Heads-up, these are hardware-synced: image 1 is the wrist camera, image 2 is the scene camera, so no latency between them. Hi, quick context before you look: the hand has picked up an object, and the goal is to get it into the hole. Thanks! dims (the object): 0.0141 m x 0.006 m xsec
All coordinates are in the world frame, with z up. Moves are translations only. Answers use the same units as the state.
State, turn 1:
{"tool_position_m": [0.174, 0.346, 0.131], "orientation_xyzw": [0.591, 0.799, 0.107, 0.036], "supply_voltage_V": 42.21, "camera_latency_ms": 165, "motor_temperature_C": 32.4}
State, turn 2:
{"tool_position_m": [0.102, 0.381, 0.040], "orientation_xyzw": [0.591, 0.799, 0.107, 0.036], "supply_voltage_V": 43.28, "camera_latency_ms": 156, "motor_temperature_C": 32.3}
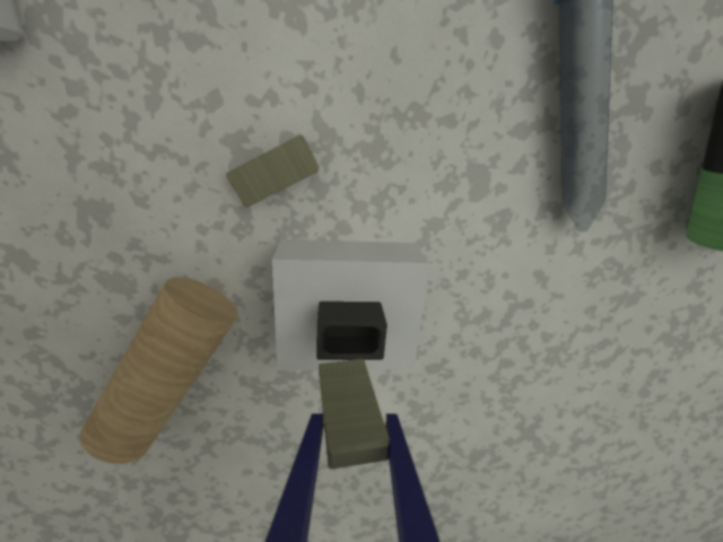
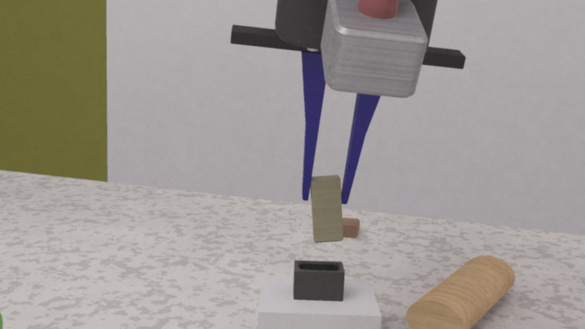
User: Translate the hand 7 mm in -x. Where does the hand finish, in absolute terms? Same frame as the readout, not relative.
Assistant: [0.095, 0.381, 0.040]
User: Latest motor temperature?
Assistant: 32.3 C
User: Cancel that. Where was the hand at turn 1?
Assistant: [0.174, 0.346, 0.131]
